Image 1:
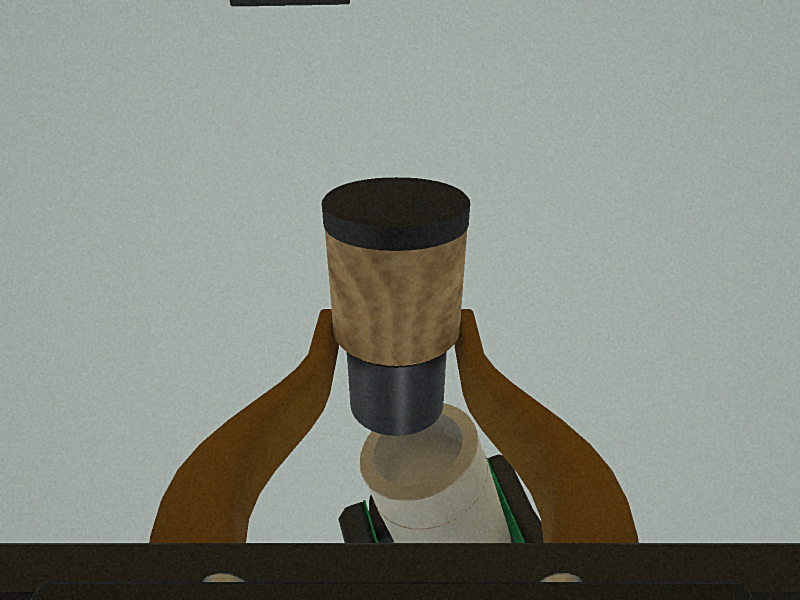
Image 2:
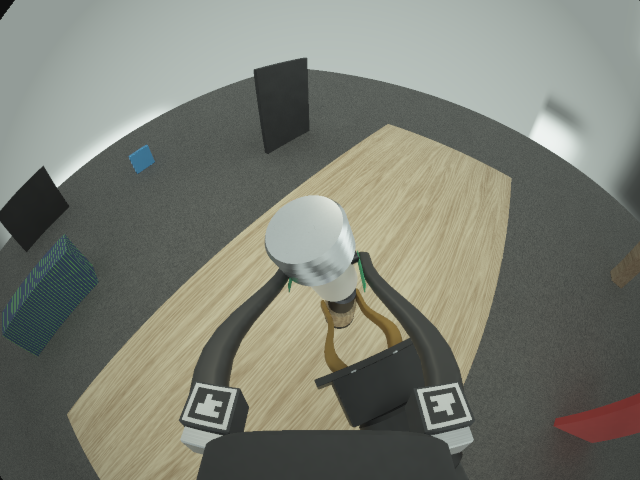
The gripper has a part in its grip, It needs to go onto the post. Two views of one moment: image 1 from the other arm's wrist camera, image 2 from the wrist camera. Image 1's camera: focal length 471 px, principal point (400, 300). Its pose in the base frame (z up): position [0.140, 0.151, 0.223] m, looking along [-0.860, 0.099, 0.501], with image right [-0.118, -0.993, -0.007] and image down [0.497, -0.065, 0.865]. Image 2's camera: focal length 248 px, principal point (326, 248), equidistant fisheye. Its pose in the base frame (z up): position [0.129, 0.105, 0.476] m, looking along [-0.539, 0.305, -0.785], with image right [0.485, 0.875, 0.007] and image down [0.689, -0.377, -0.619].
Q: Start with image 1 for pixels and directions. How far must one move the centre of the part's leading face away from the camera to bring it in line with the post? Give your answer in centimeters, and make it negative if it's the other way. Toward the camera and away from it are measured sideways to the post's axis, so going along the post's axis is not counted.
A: -0.18

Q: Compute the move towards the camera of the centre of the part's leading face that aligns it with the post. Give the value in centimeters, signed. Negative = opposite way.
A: 0.18

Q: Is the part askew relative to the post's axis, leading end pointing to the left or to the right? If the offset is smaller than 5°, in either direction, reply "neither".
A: Left
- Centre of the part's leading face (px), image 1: (417, 445)
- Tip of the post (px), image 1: (396, 407)
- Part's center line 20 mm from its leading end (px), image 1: (436, 493)
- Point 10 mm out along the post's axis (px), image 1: (397, 436)
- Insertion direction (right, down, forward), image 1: [0.00, -0.87, -0.50]
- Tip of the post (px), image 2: (342, 289)
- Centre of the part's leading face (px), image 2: (335, 280)
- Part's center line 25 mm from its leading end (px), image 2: (326, 265)
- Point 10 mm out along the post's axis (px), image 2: (342, 283)
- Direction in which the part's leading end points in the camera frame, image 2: [0.27, 0.50, 0.82]
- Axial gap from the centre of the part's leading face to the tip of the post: 1.52 cm
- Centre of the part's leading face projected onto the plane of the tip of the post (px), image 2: (335, 290)
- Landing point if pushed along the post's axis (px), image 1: (418, 402)

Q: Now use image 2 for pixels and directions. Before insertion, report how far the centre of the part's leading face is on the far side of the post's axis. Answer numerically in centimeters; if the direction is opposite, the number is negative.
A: -0.09

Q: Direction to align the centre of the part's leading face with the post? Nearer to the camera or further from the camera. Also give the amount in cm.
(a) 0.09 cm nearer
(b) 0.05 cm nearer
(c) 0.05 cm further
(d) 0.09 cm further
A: d
